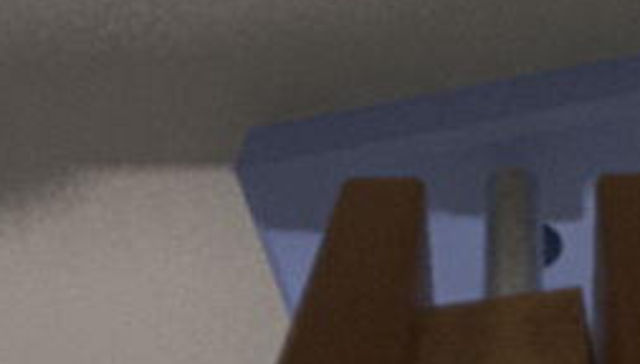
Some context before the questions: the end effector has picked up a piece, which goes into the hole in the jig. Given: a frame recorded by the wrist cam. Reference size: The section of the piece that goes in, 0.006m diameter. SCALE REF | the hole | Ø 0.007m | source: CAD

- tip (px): [513, 188]
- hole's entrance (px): [534, 247]
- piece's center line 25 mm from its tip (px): [513, 335]
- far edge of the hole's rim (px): [537, 270]
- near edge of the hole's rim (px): [531, 223]
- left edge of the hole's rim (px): [505, 251]
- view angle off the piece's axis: 32.7°
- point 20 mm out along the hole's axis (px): [549, 352]
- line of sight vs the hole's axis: 33.6°
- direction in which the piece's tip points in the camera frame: [-0.02, -0.55, 0.83]
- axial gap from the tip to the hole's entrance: 4.9 mm
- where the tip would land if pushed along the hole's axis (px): [510, 167]
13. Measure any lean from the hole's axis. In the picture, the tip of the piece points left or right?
right
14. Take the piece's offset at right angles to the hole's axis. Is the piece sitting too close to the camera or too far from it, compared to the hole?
Too close
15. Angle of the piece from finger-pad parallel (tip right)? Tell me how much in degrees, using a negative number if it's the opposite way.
0.0
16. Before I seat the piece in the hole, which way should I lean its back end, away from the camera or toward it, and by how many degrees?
Toward the camera, by 2.2 degrees.
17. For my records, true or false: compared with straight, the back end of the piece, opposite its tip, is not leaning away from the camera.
False
